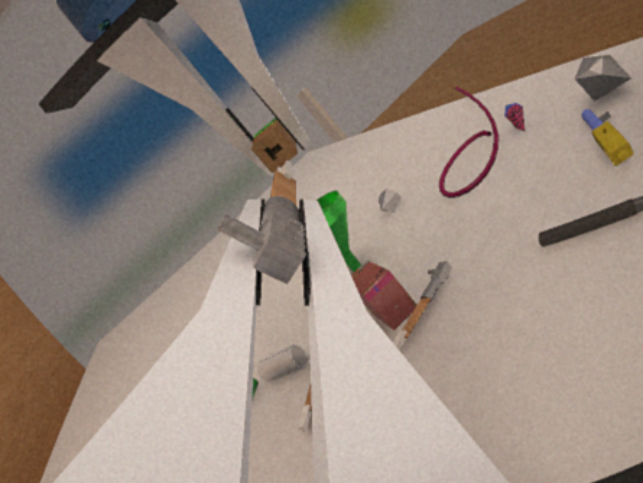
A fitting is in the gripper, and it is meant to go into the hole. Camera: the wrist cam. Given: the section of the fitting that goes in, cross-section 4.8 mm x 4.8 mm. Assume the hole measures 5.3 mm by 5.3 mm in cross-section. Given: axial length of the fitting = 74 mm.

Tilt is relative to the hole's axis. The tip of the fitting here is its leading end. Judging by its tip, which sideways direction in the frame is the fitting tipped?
Right
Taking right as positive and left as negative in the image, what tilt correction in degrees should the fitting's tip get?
-2°
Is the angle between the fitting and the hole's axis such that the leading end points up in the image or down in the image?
Down
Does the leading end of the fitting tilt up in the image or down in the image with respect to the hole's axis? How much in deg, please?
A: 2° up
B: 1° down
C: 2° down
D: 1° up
C
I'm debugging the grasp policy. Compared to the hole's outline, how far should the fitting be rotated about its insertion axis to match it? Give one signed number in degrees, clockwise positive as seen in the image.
23°
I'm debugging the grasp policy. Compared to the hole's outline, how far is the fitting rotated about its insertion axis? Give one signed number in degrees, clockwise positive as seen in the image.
-23°
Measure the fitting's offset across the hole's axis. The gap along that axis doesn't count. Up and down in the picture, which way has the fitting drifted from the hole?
Down
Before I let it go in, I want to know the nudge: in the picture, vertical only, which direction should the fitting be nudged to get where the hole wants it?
Up
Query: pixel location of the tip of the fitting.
(285, 167)
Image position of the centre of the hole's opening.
(274, 150)
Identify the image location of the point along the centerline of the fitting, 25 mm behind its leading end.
(284, 187)
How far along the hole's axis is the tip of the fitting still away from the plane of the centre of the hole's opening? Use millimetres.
Unclear from nearly end-on: roughly 0 to 11 mm. A side view would settle it.
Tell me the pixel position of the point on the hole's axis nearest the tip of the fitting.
(274, 151)
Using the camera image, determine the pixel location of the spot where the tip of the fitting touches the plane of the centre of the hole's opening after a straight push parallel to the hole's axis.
(285, 166)
